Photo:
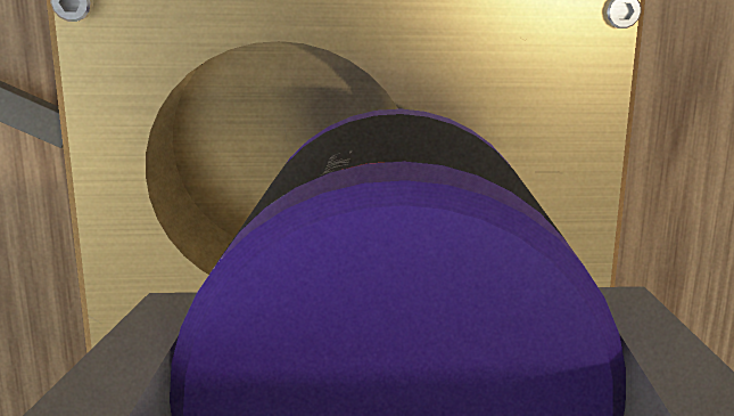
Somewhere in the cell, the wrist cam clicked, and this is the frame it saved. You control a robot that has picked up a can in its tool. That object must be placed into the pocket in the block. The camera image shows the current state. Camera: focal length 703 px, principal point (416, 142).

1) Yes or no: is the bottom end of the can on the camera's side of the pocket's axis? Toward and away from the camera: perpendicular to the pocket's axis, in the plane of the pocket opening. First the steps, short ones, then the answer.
Leading end at (397, 241), pocket at (282, 174)
Gap along the axis ≈ 19.8 mm
Pushed straight in, it lands at (390, 202)
Its miss has a component of 24.4 px away from the camera
Scale that way ≈ 4.68 px/mm
Offset = 24.4 / 4.68 = 5.2 mm
So: no
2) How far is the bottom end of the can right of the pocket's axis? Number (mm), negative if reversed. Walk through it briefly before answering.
Leading end at (397, 241), pocket at (282, 174)
Gap along the axis ≈ 19.8 mm
Pushed straight in, it lands at (390, 202)
Its miss has a component of 108.9 px right
Scale that way ≈ 4.97 px/mm
Offset = 108.9 / 4.97 = 21.9 mm
So: +21.9
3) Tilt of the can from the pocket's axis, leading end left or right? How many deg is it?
4 deg right
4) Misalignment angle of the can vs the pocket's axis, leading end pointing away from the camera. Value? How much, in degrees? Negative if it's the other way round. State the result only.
+4
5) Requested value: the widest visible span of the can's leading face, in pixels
248
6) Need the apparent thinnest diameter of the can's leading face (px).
236
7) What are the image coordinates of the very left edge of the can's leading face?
(272, 235)
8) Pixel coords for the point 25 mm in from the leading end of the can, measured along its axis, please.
(398, 299)
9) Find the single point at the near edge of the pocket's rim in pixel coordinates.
(285, 41)
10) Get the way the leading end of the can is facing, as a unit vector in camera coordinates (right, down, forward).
[-0.03, -0.19, 0.98]
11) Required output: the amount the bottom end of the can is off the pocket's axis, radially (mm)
22.5
